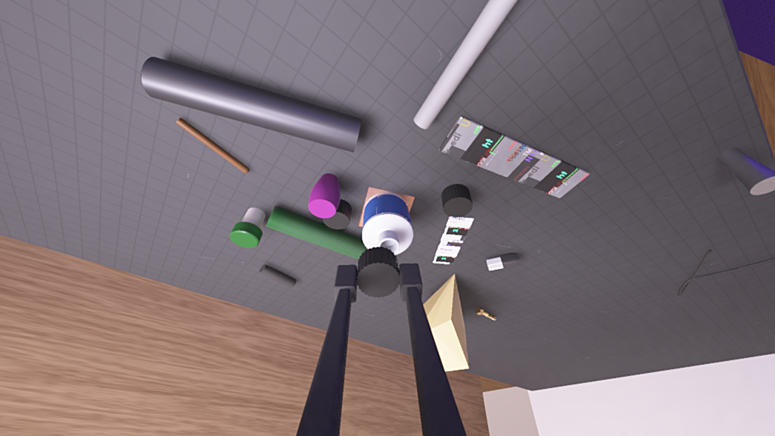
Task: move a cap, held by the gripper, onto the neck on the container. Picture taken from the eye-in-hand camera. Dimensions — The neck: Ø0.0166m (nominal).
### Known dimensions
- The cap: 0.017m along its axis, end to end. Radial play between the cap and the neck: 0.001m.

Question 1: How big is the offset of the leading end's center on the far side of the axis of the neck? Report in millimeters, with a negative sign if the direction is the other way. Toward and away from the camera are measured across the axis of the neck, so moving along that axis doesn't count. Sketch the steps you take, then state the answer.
Leading end at [378, 263], neck at [388, 247]
Gap along the axis ≈ 38.7 mm
Pushed straight on, it lands at [377, 227]
Its miss has a component of 19.6 px closer to the camera
Scale that way ≈ 1.09 px/mm
Offset = 19.6 / 1.09 = 18.0 mm
So: -18.0
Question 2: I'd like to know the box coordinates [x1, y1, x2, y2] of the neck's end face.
[377, 238, 399, 255]
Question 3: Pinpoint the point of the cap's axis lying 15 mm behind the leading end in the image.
[378, 278]
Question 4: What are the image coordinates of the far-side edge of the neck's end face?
[388, 255]
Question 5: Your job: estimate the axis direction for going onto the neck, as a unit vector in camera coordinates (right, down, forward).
[-0.04, -0.53, 0.85]
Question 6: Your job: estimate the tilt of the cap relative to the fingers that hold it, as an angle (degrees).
6°
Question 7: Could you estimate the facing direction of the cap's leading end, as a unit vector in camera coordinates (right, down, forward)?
[-0.04, -0.44, 0.90]
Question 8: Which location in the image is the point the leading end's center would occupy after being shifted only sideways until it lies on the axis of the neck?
[391, 284]
